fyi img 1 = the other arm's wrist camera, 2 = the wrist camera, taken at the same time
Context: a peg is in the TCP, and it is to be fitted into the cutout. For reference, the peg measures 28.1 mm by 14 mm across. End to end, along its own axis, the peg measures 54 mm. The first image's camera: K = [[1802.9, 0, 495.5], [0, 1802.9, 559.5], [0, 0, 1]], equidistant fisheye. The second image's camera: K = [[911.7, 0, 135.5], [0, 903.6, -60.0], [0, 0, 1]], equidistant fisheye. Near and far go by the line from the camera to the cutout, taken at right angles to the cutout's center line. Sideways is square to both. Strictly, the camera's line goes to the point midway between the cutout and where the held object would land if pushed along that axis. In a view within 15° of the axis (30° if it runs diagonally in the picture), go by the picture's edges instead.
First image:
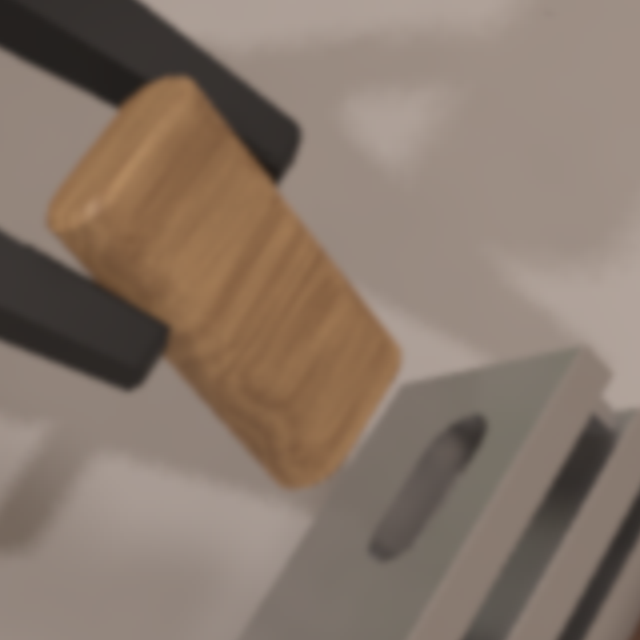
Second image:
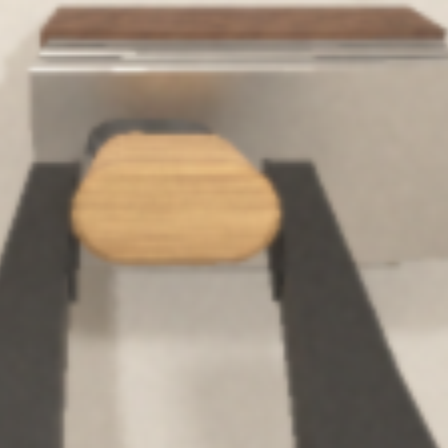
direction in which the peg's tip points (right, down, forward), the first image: [0.49, 0.60, 0.64]
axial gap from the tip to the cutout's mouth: 19.2 mm
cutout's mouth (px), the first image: [428, 486]
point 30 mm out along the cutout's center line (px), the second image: [148, 202]
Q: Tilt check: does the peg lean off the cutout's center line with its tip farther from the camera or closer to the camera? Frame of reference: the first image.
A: farther
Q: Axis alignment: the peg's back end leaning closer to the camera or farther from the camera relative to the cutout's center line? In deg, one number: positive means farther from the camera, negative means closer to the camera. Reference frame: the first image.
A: -12
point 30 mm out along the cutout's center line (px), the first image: [292, 353]
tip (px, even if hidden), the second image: [167, 168]
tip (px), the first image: [342, 418]
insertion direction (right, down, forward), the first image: [0.63, 0.62, 0.47]
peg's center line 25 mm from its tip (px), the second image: [170, 186]
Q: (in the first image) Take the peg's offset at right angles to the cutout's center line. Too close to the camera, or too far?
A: Too close.
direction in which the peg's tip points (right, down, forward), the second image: [0.01, 0.13, 0.99]
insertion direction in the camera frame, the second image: [0.03, -0.09, 1.00]
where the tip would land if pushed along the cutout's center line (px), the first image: [428, 502]
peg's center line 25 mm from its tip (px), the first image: [242, 299]
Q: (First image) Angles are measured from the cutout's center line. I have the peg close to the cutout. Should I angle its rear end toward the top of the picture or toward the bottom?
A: Bottom
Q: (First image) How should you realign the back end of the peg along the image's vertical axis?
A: Tilt it down
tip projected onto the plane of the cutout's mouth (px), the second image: [167, 139]
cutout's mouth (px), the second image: [151, 151]
